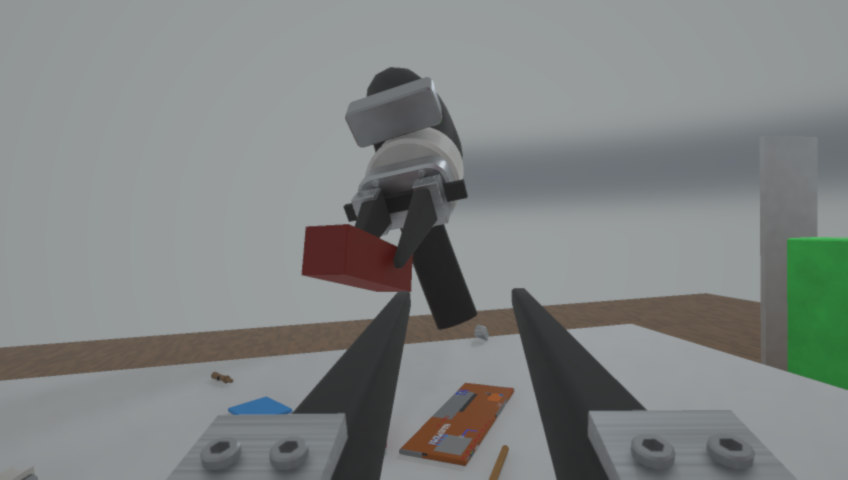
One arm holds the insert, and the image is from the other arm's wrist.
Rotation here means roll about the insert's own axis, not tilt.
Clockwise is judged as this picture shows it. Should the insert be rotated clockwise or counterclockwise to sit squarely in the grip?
counterclockwise
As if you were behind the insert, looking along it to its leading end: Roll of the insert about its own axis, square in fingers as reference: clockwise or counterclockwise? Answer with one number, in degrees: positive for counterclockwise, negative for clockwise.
9
